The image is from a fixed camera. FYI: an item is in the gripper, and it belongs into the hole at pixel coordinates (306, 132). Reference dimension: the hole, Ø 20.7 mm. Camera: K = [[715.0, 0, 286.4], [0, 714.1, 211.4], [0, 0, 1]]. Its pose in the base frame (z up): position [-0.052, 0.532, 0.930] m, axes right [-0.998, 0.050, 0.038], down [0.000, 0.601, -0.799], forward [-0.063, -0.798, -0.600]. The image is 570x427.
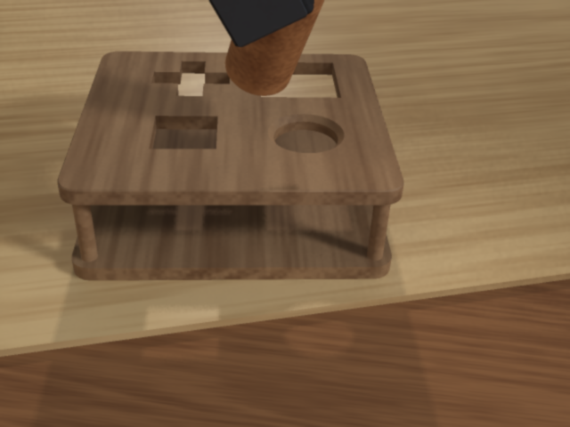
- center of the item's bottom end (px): (258, 68)
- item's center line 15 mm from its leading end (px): (270, 35)
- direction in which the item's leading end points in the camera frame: [-0.26, 0.45, 0.85]
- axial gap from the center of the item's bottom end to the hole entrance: 21.4 mm
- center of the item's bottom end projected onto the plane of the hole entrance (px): (257, 129)
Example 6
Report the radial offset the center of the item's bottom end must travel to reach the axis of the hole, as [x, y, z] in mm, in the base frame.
[-15.5, 1.7, 0.0]
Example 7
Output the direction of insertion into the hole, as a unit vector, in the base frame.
[0.00, 0.00, -1.00]
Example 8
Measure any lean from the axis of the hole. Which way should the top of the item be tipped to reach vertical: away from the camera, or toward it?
away
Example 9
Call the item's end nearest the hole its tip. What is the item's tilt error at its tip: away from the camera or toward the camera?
The tip is off by 25° away from the camera.
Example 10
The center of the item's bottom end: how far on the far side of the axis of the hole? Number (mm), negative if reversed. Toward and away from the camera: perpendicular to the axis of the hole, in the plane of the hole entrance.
0.7
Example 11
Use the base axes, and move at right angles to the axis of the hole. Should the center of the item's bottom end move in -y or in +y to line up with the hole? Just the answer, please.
+y
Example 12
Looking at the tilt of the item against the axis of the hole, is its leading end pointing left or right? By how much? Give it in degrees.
left, 13°
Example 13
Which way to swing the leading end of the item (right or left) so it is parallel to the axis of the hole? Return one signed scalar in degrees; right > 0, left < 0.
13
